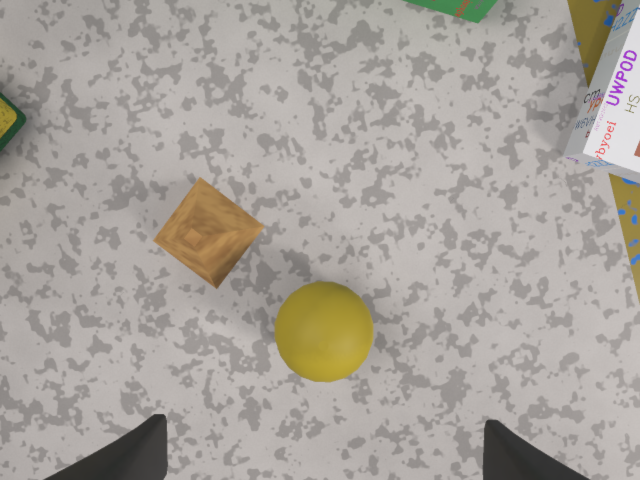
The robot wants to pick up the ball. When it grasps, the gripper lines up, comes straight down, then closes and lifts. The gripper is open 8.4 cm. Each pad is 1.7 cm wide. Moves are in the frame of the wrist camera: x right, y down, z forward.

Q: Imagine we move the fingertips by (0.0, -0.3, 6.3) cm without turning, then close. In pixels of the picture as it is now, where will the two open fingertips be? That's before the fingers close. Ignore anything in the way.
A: (218, 367) and (427, 371)

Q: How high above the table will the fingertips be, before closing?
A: 4.3 cm

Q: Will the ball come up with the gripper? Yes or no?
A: No

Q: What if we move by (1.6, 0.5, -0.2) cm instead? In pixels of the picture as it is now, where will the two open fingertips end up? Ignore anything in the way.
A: (226, 465) and (548, 471)

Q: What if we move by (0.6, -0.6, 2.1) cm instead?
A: (207, 395) and (477, 399)
